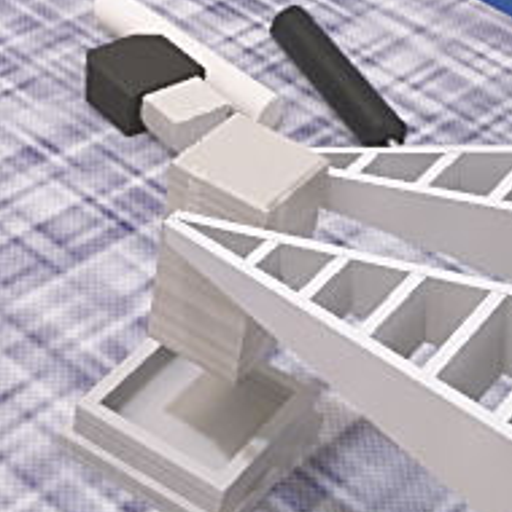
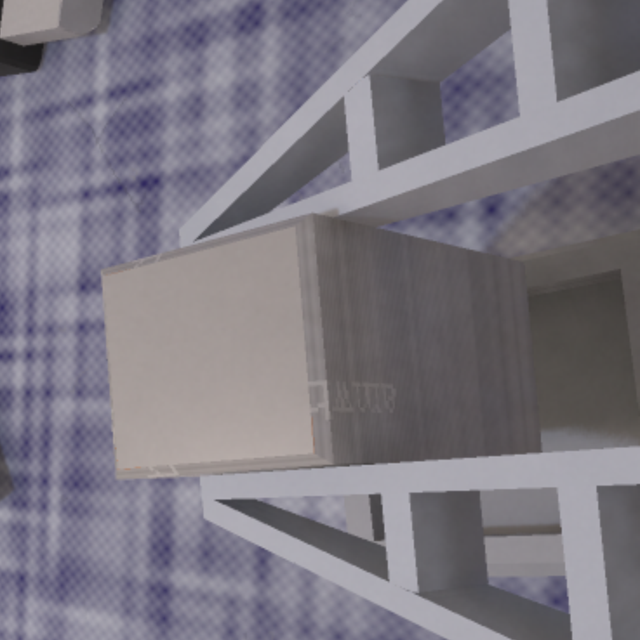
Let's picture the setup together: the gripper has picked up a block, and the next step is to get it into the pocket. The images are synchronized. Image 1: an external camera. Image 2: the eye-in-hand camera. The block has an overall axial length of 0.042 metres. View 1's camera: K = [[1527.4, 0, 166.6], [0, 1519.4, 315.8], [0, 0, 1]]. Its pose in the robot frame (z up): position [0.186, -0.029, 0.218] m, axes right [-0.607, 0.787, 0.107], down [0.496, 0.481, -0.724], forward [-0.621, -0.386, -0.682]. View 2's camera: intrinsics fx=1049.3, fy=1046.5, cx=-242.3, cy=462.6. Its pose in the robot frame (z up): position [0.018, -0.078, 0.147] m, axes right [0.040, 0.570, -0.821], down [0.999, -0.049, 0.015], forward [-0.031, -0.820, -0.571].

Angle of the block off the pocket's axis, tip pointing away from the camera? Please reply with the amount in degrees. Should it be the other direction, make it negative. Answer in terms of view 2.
0
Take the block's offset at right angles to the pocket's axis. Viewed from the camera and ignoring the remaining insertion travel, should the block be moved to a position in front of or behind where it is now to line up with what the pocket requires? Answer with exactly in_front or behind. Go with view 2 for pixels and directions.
in_front
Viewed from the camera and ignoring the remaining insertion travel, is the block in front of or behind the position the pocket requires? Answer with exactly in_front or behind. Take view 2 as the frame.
behind
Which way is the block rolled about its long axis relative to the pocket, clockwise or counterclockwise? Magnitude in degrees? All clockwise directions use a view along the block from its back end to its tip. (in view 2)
Clockwise, 1 deg
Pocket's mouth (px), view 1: [198, 397]
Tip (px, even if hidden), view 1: [219, 336]
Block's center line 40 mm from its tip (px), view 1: [250, 165]
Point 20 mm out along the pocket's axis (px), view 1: [211, 320]
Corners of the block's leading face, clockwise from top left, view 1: [153, 338], [207, 291], [284, 334], [231, 385]
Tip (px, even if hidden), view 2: [429, 373]
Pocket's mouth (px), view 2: [486, 416]
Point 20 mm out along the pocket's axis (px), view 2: [402, 414]
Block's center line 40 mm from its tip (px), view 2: [212, 358]
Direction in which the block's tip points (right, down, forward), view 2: [0.82, -0.02, 0.57]
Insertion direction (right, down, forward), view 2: [0.82, -0.02, 0.57]
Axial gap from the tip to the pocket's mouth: 12.5 mm
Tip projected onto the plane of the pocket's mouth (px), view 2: [480, 377]
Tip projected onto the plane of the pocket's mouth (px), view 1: [210, 383]
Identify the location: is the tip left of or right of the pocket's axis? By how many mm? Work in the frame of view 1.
Right, 1.8 mm
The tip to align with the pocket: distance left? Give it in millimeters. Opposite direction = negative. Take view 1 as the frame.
1.8
